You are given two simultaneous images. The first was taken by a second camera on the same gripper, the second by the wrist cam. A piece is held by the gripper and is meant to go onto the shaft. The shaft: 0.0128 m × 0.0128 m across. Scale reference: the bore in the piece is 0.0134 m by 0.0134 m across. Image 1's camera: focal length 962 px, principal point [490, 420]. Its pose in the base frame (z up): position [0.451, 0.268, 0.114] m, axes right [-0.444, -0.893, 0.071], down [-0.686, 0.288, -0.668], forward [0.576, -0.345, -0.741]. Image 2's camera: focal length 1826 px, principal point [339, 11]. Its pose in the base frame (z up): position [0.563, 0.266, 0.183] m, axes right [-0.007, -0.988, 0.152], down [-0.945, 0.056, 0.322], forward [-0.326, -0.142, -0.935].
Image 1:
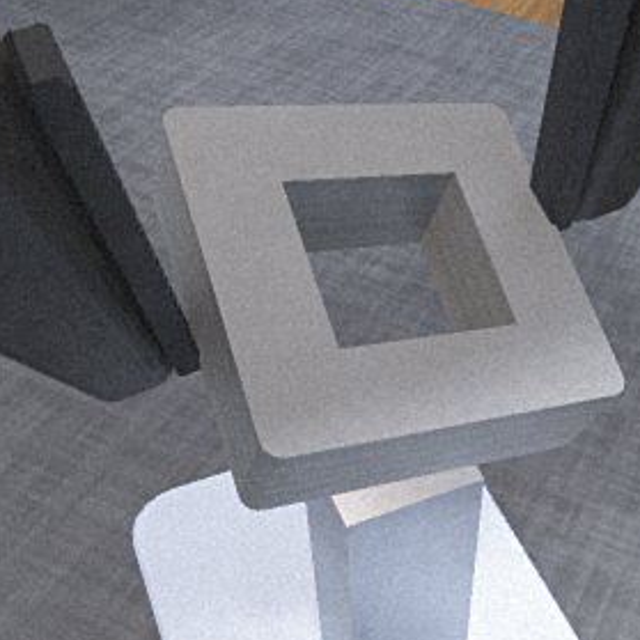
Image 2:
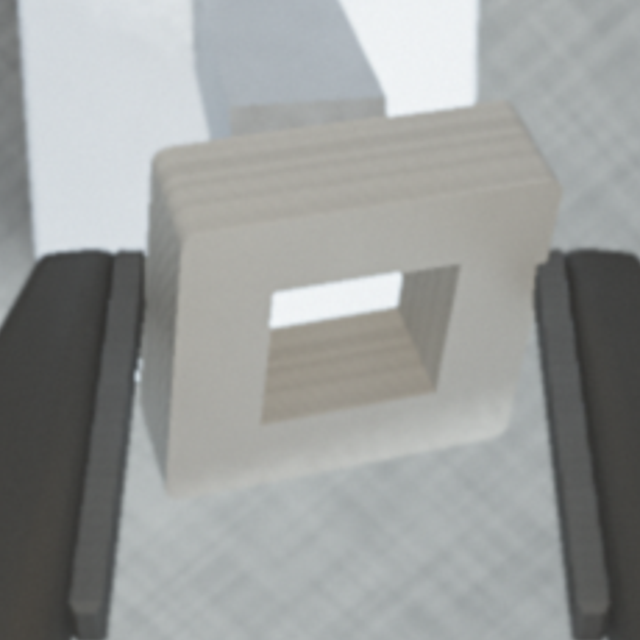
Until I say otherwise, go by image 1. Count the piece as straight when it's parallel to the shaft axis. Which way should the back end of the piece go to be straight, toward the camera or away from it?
Away from the camera, by 15°.

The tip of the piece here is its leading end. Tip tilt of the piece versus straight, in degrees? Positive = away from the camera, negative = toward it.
+15°

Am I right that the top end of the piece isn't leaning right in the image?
No

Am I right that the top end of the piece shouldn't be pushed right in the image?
Yes

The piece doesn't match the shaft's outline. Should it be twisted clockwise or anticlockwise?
anticlockwise

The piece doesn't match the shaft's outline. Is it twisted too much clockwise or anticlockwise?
clockwise

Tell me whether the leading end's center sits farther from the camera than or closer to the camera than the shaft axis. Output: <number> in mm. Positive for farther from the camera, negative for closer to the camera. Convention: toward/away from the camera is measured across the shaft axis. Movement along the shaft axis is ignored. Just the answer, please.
0

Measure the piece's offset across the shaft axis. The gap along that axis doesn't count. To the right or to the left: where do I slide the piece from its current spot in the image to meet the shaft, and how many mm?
To the right, 1 mm
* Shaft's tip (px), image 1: [388, 449]
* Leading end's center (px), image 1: [368, 321]
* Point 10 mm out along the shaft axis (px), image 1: [387, 369]
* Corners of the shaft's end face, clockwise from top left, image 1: [295, 420], [425, 381], [484, 478], [346, 526]
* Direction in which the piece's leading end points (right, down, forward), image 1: [-0.36, 0.44, 0.82]
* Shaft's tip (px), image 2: [310, 174]
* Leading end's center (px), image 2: [320, 256]
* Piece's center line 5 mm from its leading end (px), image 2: [342, 305]
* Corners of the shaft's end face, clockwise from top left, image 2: [229, 106], [387, 96], [387, 239], [233, 251]
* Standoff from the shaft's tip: 15 mm
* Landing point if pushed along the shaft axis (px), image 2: [293, 171]
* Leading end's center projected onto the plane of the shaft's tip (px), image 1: [372, 450]
